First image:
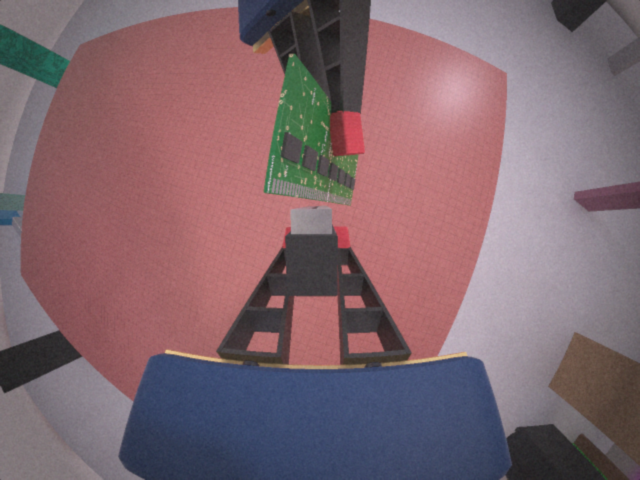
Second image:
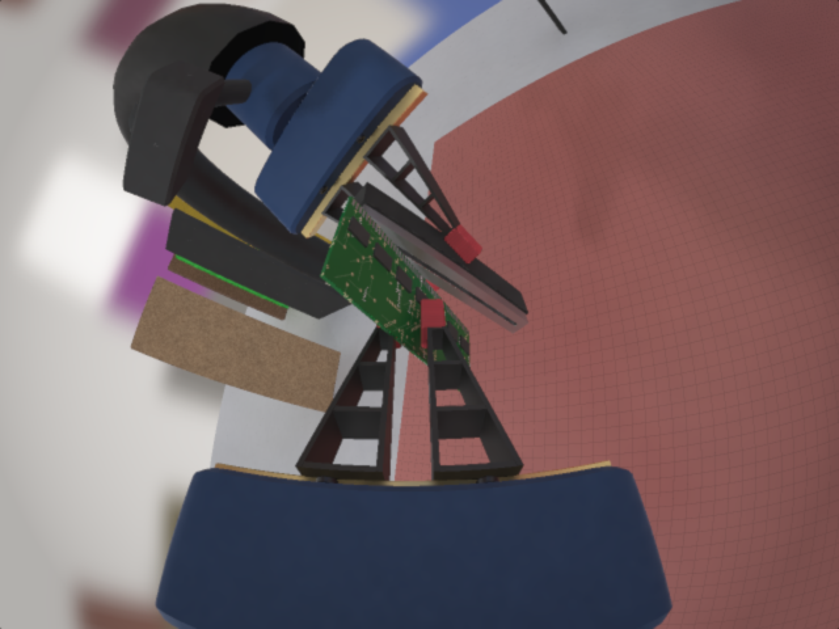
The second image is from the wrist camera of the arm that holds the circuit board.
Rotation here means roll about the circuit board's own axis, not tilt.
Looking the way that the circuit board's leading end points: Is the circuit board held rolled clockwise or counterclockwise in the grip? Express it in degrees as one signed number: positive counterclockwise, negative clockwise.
31
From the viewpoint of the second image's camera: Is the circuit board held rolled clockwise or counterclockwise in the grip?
Counterclockwise
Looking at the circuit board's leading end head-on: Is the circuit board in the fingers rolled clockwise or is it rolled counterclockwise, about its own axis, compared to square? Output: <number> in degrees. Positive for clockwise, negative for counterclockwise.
31
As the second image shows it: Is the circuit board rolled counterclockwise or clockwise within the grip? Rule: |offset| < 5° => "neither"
Counterclockwise
